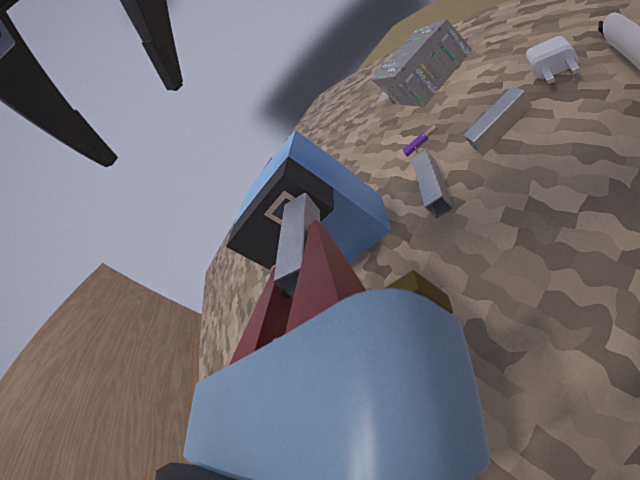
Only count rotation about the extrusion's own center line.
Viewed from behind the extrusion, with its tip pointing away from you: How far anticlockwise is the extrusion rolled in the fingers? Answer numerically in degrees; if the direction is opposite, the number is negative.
-17
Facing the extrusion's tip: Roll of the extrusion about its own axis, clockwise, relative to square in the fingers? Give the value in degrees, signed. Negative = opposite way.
-17
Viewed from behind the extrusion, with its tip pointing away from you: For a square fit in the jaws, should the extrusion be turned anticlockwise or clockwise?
Anticlockwise
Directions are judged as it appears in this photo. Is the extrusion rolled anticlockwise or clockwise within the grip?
Clockwise
